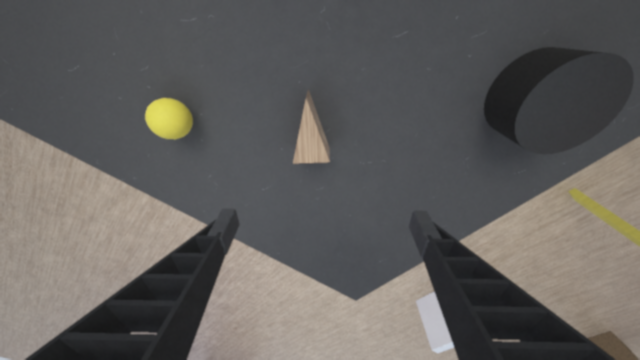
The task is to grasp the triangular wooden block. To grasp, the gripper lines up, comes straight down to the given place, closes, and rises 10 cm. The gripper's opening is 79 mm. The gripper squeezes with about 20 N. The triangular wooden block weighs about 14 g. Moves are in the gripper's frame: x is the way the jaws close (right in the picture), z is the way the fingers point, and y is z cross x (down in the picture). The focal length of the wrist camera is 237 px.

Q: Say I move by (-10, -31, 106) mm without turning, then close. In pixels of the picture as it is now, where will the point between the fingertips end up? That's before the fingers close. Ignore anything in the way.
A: (312, 91)

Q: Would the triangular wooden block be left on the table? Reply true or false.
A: false

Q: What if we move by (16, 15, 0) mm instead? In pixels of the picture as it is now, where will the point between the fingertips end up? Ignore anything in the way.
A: (356, 240)

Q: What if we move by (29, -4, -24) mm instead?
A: (402, 254)

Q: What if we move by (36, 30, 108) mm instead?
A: (364, 160)

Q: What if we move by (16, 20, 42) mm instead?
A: (348, 197)

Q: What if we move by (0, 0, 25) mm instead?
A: (323, 186)

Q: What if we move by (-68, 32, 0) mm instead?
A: (196, 260)

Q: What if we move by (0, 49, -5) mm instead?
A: (322, 288)

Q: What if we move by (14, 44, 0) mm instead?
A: (349, 276)
